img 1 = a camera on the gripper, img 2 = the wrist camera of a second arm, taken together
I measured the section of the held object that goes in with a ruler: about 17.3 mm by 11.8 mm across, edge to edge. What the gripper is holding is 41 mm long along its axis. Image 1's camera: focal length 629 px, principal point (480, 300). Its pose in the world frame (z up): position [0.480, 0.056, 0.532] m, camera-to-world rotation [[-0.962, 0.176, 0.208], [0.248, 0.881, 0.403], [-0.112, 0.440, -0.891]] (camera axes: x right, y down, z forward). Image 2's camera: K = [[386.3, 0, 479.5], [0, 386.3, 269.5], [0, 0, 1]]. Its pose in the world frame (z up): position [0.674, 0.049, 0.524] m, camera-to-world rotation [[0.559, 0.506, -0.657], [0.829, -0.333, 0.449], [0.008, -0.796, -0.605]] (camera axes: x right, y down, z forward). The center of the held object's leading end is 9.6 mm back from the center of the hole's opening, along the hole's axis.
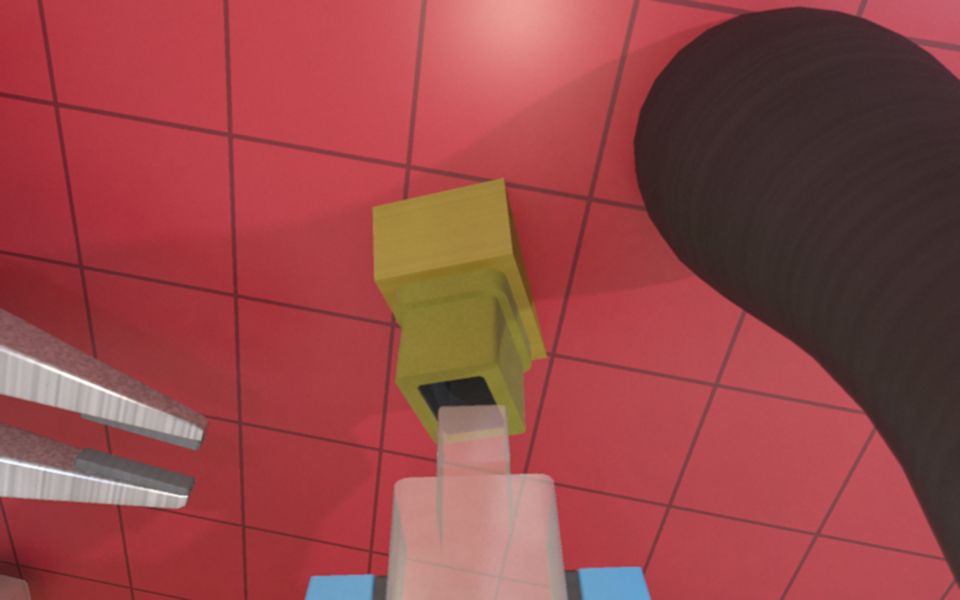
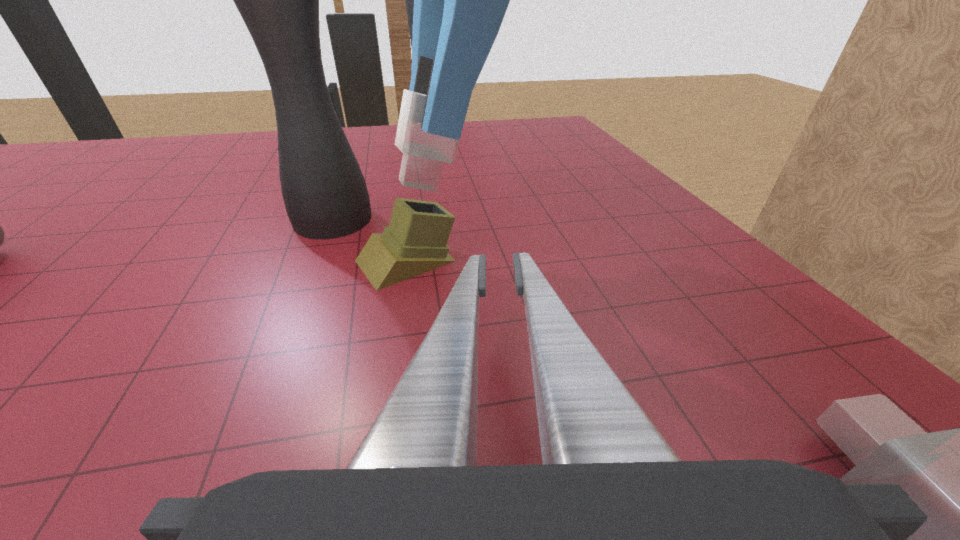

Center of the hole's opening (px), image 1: (463, 407)
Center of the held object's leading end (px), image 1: (473, 432)
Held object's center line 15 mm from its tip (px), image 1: (475, 509)
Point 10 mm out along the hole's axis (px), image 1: (461, 451)
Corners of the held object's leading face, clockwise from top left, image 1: (440, 406), (504, 404), (503, 456), (445, 458)
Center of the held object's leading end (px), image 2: (417, 185)
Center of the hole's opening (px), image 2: (425, 207)
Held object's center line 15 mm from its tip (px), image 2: (423, 155)
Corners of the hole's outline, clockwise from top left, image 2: (404, 201), (434, 204), (446, 214), (415, 211)
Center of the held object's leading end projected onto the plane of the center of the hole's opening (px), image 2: (412, 203)
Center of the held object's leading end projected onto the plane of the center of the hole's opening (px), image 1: (474, 389)

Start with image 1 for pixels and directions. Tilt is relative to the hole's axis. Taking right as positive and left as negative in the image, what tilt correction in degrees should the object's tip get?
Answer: 2°

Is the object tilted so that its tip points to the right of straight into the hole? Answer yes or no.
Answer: no

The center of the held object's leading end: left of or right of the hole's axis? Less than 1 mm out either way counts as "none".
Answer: Right

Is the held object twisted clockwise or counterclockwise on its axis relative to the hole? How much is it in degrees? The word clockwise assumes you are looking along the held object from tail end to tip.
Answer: 15 degrees clockwise

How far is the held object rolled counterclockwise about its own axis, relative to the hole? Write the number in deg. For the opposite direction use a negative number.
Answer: -15

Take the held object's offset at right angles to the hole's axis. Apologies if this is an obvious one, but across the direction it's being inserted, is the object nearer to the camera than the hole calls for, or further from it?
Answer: nearer

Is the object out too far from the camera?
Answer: No

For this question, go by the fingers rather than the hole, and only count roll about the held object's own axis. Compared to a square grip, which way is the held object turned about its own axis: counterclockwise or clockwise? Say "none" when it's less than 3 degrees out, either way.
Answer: none

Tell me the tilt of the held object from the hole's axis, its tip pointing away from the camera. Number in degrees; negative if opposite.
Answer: 3

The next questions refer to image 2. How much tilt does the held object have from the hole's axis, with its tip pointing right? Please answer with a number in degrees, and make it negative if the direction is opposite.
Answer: 4

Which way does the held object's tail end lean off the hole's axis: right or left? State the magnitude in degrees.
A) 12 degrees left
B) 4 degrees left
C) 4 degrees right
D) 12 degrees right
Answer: B

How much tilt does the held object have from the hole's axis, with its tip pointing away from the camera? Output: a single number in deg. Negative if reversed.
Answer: -1
